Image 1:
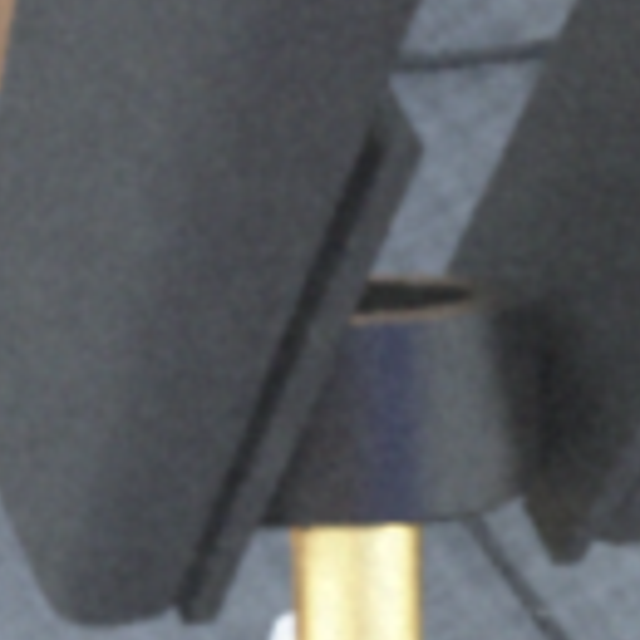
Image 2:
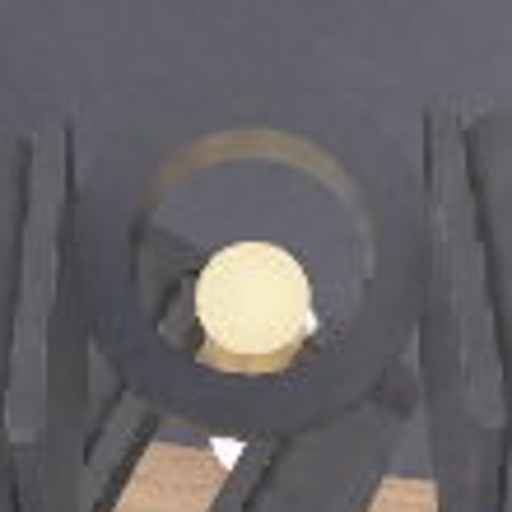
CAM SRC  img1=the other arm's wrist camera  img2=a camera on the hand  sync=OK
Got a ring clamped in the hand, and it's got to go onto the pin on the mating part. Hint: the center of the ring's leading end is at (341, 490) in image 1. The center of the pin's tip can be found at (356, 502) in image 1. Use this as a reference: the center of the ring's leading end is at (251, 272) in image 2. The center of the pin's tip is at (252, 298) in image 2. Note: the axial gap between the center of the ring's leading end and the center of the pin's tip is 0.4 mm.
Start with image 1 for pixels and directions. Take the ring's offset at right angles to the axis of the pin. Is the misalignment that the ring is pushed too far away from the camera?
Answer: Yes
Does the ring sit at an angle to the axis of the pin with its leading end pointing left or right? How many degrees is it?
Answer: 0°
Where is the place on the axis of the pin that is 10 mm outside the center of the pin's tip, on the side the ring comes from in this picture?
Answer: (354, 301)
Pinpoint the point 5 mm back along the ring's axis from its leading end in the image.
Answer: (339, 392)
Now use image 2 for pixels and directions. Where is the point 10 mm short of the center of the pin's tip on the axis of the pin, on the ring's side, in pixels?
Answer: (252, 277)
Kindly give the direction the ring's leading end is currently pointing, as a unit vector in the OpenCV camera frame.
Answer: [0.04, 0.03, 1.00]
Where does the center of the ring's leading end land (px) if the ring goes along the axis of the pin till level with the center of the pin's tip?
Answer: (251, 273)
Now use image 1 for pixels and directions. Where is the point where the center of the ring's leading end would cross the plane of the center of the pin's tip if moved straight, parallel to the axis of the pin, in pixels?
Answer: (341, 497)
